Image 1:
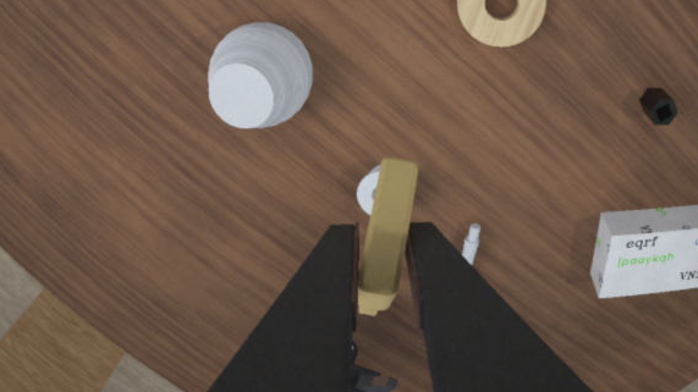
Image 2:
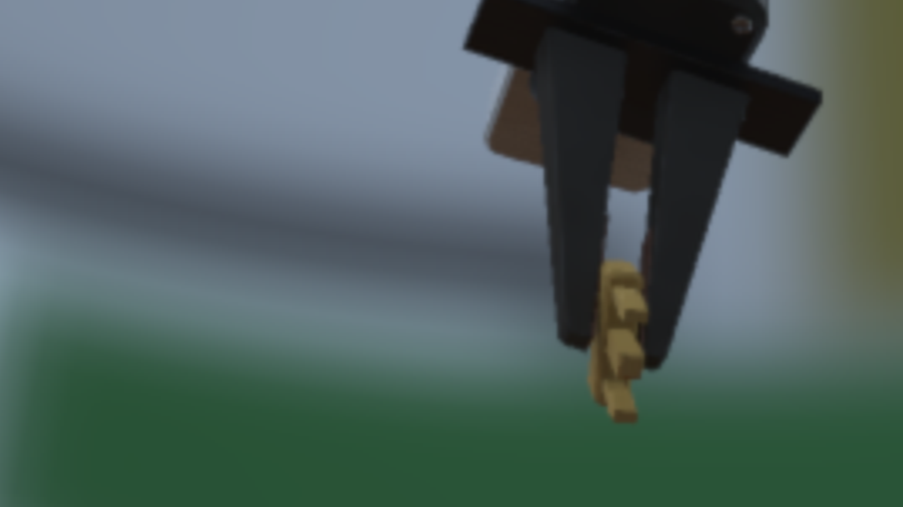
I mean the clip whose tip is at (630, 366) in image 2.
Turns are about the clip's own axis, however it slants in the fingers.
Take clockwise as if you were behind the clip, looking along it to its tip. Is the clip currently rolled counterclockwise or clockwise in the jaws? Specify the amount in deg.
12° clockwise

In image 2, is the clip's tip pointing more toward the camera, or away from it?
toward

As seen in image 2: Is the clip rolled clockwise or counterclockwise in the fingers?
counterclockwise

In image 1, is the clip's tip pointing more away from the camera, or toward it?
away

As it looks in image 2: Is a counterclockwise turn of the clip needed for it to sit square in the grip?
no
